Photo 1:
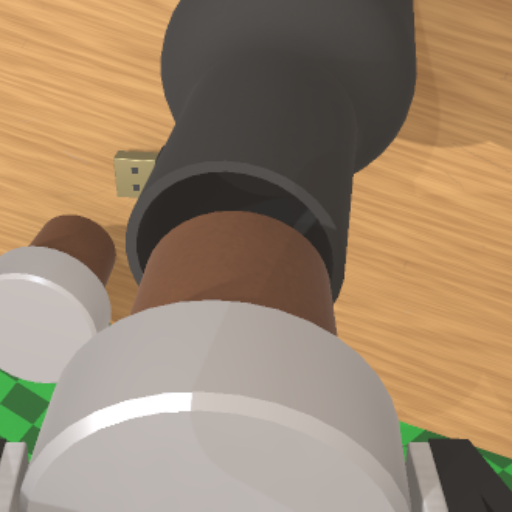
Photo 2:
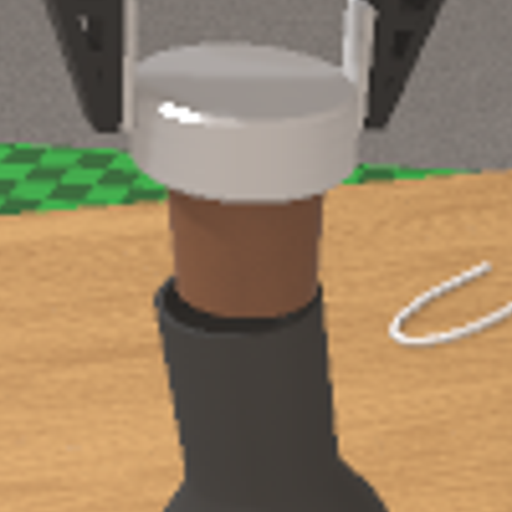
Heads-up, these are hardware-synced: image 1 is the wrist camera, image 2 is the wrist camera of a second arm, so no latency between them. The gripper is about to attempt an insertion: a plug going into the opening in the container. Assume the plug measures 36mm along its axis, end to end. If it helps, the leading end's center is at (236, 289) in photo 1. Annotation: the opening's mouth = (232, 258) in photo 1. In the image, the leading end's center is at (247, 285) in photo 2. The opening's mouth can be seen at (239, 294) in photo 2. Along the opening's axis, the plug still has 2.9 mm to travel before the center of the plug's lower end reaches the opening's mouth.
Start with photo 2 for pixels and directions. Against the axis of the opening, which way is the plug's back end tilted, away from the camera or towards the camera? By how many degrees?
Away, 2°
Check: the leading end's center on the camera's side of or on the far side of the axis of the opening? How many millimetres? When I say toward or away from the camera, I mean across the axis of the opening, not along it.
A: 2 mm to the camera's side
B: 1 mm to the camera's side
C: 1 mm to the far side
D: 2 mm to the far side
A
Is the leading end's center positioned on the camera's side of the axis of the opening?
Yes
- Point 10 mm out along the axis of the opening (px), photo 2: (232, 243)
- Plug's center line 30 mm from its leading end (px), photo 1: (217, 489)
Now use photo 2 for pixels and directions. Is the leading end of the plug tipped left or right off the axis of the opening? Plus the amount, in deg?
Left, 6°
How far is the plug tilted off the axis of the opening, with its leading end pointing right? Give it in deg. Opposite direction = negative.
-6
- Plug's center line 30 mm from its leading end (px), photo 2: (245, 118)
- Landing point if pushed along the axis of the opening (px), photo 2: (249, 299)
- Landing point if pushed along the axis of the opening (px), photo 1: (240, 275)
